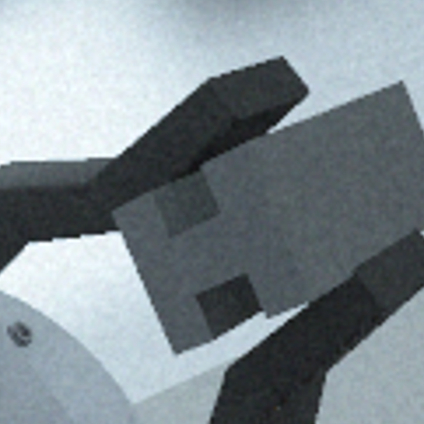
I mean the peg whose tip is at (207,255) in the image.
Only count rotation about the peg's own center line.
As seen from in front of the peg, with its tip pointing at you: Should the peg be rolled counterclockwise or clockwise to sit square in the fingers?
Counterclockwise

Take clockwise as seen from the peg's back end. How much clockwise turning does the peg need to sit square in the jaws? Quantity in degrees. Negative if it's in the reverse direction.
15
